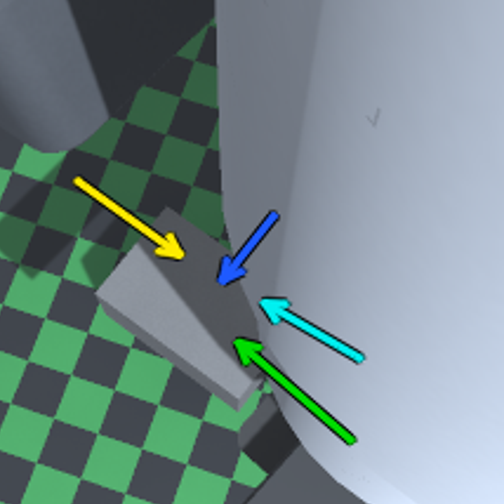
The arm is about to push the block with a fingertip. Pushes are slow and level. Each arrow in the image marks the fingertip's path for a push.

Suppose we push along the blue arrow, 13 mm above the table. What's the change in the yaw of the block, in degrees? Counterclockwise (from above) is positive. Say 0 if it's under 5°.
0

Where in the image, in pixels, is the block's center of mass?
[203, 311]

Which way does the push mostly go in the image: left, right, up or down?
down

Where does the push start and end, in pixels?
From [274, 215] to [222, 280]
